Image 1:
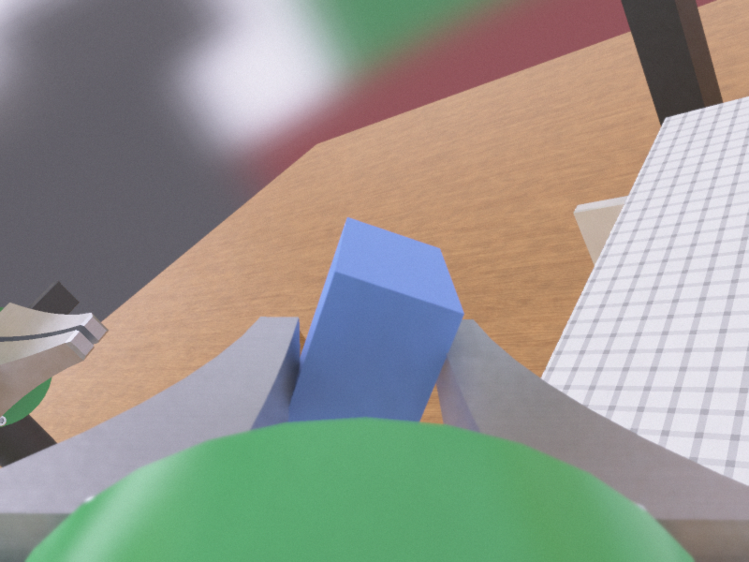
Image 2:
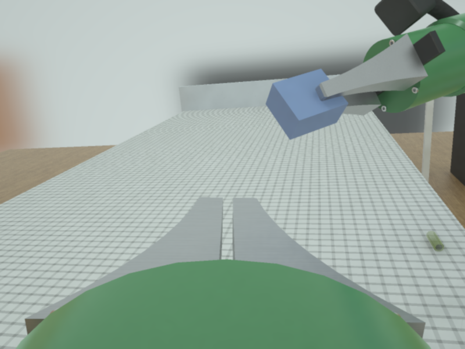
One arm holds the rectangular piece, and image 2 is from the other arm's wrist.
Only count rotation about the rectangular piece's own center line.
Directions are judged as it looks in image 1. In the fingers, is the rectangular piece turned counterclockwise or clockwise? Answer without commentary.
Clockwise

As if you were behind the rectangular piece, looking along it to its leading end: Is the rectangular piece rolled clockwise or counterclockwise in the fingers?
Clockwise

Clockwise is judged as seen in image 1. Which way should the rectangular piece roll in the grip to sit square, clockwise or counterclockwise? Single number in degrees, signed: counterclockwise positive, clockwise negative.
18

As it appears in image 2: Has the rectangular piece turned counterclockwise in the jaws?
Yes
